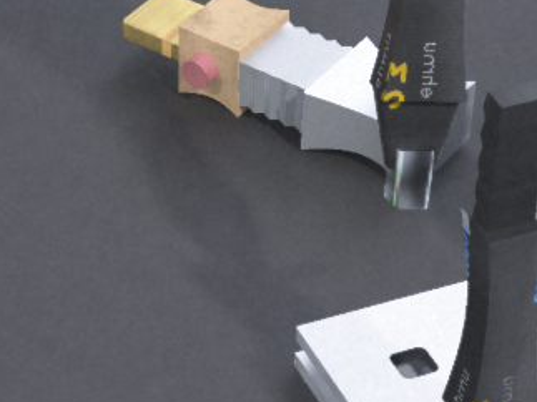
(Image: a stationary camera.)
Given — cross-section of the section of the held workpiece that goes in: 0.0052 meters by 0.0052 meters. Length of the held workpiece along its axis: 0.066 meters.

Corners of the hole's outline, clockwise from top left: x=386, y=355, x=423, y=345, x=441, y=370, x=404, y=380
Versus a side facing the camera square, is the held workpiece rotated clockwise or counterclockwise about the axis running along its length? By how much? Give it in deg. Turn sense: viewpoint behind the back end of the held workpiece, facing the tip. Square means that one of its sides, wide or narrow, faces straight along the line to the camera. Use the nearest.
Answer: Counterclockwise, 17°
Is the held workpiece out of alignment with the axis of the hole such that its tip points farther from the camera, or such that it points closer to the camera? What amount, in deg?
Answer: Closer, 19°
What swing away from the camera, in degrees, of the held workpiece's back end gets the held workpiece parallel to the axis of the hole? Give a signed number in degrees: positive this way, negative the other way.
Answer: -19
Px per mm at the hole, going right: 7.0
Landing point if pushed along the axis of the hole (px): x=392, y=362
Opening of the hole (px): x=414, y=362
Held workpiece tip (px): x=406, y=202
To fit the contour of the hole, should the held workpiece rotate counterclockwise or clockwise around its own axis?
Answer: Counterclockwise
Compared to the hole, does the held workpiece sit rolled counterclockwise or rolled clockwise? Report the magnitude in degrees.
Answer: Clockwise, 13°
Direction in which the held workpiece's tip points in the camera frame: [-0.10, 0.89, 0.45]
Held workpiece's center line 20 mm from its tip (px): x=421, y=57
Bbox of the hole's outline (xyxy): [386, 345, 441, 380]
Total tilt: 19°
